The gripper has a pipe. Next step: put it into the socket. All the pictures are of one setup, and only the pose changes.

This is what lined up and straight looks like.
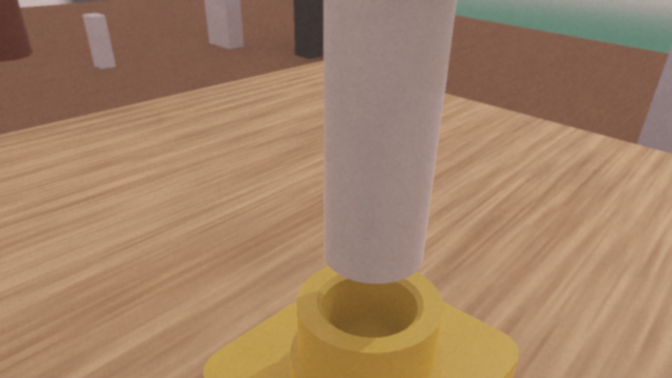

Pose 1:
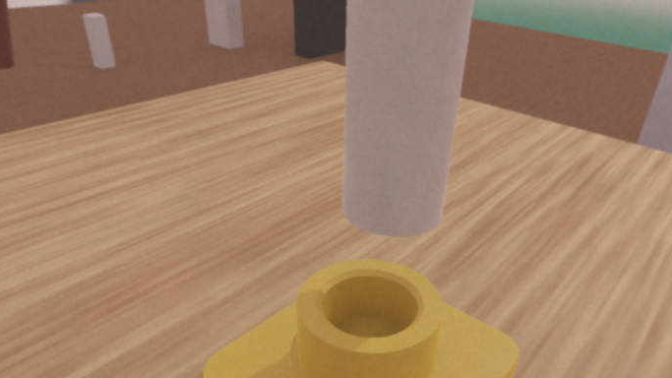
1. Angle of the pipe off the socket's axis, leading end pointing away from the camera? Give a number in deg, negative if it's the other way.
0
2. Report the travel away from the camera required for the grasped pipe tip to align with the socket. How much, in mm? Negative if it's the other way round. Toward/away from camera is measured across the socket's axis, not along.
-4.9
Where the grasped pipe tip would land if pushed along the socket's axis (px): (385, 288)

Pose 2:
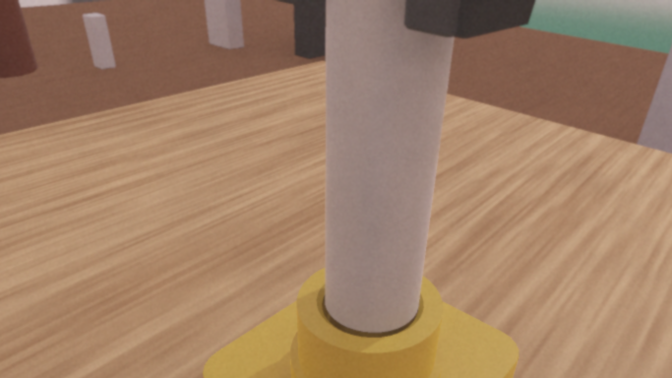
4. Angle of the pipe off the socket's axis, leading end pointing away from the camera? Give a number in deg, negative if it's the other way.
0
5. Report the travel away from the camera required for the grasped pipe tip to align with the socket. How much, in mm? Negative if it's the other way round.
+0.1
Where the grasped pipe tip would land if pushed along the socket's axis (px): (371, 300)

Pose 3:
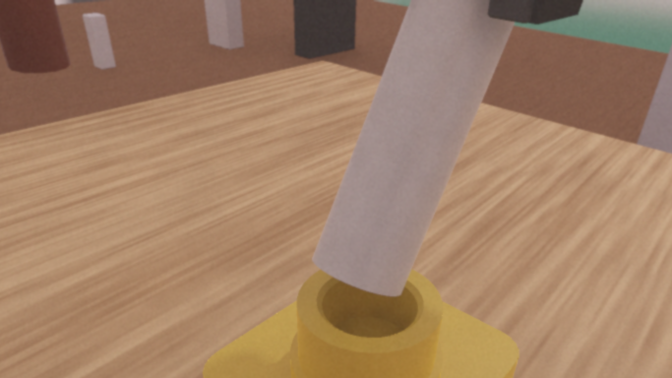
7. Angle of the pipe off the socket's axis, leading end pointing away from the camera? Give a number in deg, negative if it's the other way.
-23
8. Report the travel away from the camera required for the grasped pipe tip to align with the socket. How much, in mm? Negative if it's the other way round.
-1.0
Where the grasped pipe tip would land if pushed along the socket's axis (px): (356, 297)

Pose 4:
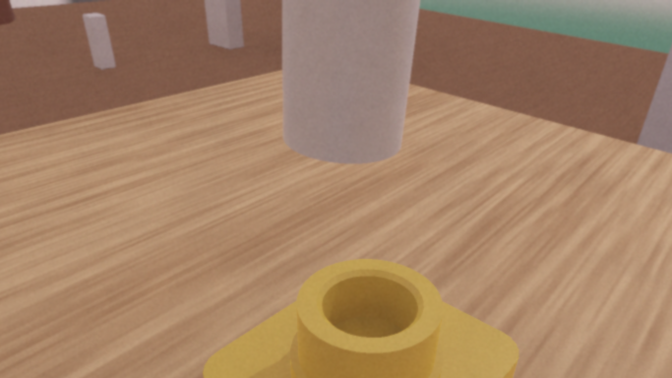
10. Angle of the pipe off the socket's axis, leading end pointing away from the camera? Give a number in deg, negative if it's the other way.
0
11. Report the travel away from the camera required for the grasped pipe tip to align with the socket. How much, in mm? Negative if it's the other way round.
+2.9
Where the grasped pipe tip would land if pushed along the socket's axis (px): (339, 307)

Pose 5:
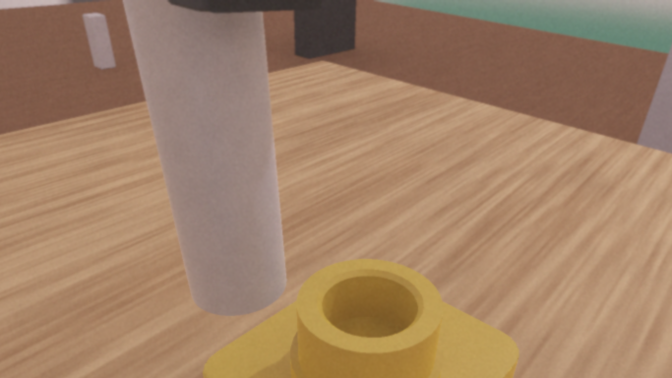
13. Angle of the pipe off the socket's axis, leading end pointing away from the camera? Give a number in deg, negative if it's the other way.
+1
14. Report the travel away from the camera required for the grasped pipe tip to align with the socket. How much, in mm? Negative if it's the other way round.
-7.2
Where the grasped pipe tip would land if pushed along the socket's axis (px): (239, 286)

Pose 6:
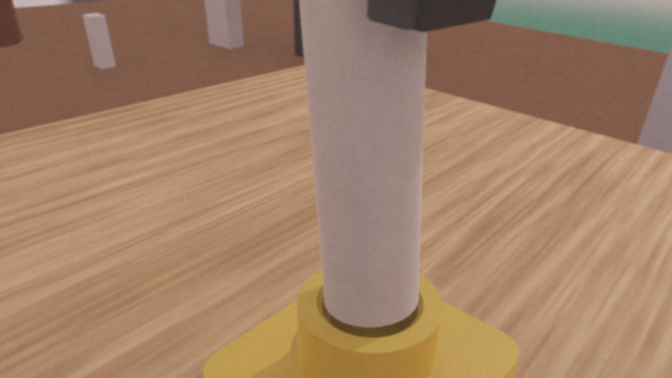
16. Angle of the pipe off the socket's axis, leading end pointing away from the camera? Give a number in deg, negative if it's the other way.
-3
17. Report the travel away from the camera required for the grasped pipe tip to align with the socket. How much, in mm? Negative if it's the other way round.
+0.2
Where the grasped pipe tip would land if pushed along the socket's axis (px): (371, 301)

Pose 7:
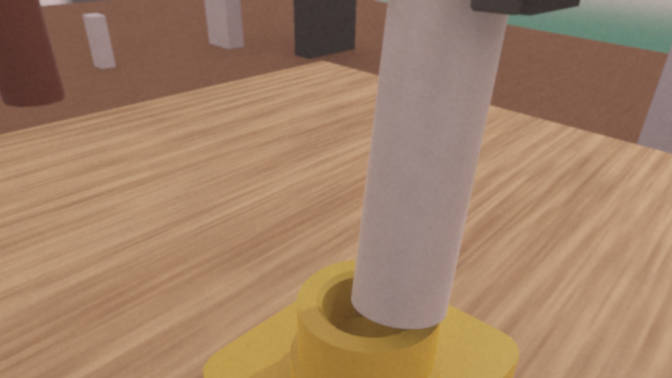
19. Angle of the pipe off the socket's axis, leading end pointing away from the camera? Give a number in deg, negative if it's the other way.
-11
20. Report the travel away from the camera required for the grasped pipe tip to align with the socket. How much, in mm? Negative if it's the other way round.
+2.9
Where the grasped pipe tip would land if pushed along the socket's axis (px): (398, 310)
